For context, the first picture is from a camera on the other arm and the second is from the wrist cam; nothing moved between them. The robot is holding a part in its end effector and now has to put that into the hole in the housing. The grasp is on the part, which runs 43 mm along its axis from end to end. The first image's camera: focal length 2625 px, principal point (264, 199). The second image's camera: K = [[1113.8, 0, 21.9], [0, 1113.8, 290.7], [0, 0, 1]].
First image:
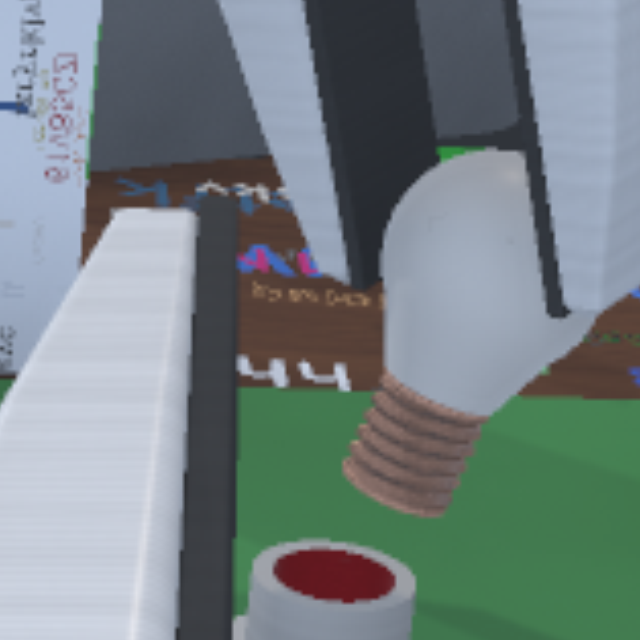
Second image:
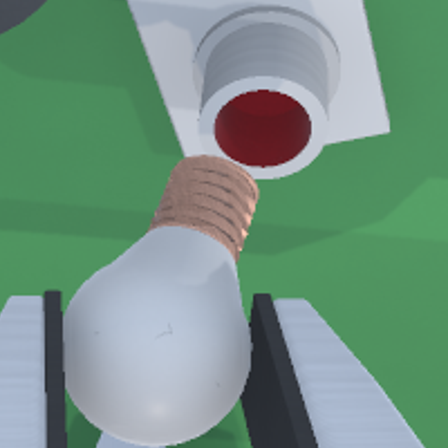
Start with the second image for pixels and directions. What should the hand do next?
Swing the part's tail end 12° right and 12° toward the camera, pivoting on its leading end. Shift the part 6.3 mm right and 0.7 mm toward the camera. Then slide it straight in.
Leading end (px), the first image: (392, 490)
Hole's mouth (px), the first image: (334, 575)
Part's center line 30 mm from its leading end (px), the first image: (494, 265)
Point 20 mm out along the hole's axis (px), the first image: (352, 421)
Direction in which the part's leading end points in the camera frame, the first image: [-0.38, 0.90, 0.22]
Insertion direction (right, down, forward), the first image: [-0.10, 0.95, 0.28]
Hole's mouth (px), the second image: (262, 129)
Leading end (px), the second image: (215, 183)
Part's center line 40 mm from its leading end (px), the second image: (130, 409)
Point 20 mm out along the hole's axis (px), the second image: (256, 213)
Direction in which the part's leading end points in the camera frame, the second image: [0.37, -0.80, 0.47]
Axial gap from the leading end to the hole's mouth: 13.0 mm
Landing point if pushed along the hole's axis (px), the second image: (221, 131)
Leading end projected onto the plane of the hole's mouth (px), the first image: (380, 590)

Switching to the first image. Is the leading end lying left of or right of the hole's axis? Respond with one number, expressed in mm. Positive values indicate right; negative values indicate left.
5.7

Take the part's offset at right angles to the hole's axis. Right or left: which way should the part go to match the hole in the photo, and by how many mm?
Left, 5.7 mm

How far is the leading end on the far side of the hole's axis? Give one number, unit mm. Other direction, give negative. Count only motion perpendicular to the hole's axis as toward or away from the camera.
-2.7

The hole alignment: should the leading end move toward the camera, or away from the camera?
Away
